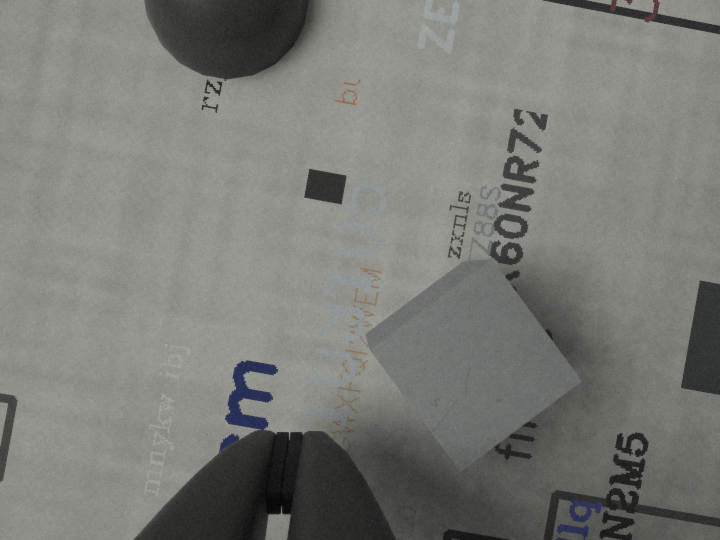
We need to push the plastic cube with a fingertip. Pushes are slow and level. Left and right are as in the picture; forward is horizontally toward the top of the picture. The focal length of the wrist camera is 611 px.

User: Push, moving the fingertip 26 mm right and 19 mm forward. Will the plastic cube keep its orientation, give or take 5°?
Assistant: No.
